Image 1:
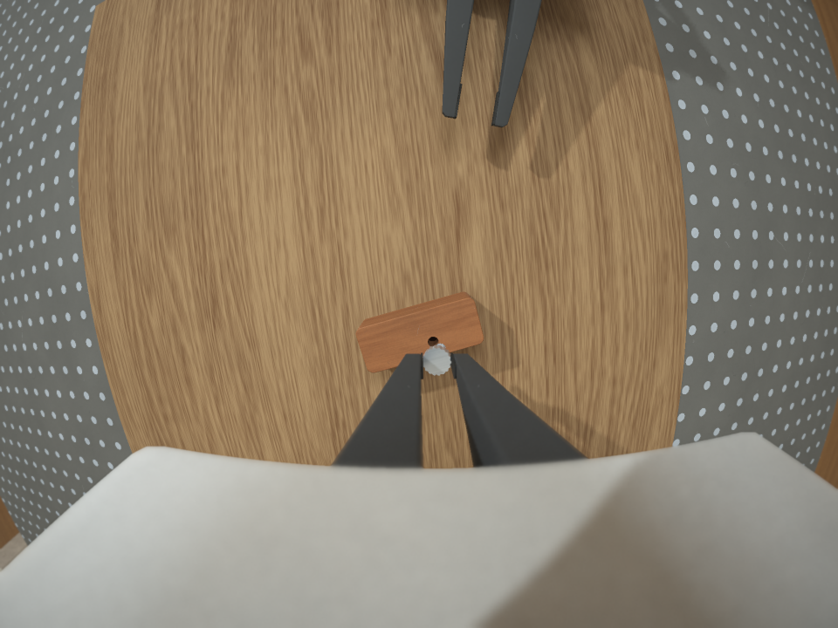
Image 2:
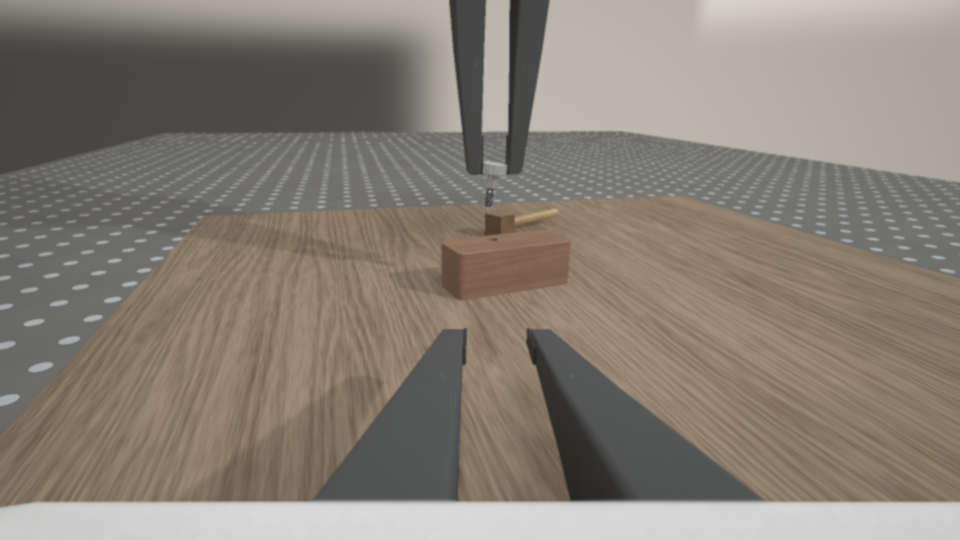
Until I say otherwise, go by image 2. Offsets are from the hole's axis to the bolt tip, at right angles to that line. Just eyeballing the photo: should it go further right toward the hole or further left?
It should go further right.

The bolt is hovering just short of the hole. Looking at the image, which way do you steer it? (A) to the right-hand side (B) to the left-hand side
A

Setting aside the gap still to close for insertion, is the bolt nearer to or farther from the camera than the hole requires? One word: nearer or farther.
nearer

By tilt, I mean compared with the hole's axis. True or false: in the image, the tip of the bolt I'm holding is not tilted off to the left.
False
